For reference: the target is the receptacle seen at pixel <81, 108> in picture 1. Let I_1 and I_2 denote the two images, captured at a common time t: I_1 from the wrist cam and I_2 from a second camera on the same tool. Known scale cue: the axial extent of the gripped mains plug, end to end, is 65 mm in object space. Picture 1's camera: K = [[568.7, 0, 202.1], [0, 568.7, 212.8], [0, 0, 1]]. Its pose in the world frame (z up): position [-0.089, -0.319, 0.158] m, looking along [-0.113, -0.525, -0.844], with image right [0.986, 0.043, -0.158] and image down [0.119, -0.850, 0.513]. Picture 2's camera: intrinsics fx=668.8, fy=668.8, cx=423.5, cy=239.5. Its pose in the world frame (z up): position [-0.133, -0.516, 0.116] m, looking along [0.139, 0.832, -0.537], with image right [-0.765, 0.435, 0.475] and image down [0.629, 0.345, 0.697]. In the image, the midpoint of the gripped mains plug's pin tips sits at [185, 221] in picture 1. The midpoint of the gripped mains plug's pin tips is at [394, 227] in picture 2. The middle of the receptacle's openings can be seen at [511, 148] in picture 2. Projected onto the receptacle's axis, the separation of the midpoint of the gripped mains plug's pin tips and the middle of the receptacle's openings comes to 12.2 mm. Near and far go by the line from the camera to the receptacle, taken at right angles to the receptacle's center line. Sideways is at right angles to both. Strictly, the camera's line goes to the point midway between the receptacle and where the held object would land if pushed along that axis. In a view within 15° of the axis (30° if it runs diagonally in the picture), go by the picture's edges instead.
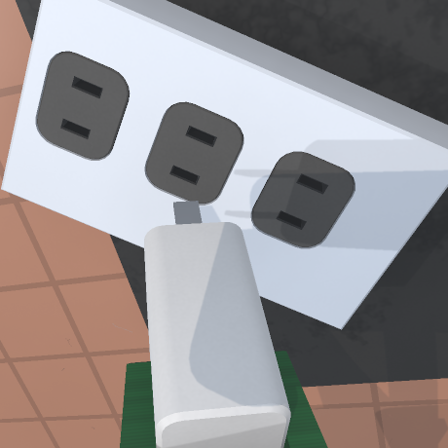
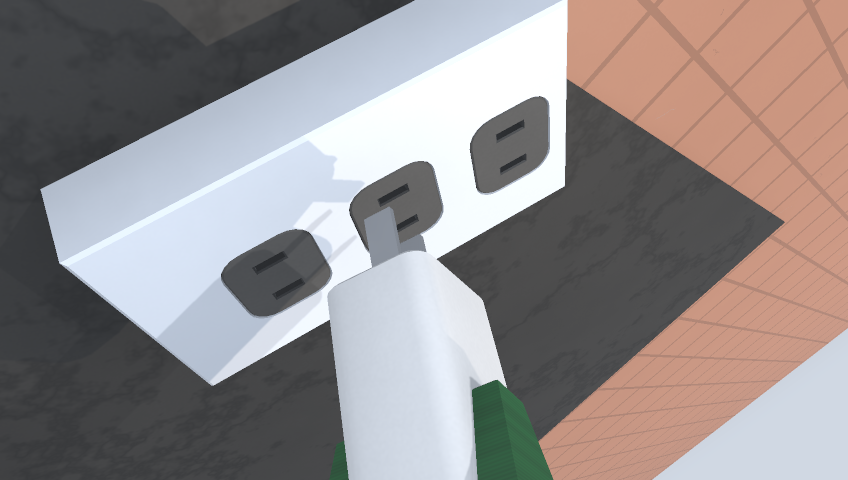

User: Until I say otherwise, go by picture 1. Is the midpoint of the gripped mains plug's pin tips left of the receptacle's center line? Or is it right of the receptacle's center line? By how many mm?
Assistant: 38 mm right

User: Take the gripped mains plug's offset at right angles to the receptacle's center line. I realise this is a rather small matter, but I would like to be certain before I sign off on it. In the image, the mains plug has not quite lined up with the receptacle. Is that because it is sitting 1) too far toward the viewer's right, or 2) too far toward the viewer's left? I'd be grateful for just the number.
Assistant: 1

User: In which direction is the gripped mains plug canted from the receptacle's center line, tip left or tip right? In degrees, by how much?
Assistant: 18° left

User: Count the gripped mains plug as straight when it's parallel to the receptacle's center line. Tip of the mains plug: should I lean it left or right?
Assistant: Right.

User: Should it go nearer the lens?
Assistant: Yes

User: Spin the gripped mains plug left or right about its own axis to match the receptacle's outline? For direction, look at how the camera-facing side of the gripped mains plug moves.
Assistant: right

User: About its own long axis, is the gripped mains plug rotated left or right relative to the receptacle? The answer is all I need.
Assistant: left

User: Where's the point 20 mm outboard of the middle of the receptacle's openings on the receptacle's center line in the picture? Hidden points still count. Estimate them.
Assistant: [52, 139]

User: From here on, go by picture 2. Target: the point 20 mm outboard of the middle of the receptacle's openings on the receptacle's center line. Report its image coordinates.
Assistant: [559, 202]

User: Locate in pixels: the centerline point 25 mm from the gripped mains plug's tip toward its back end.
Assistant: [414, 328]

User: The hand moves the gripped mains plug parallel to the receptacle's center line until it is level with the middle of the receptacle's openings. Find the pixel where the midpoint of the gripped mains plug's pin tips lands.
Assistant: [369, 189]

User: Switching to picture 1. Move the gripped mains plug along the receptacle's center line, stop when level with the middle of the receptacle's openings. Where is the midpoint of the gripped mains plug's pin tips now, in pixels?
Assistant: [193, 199]
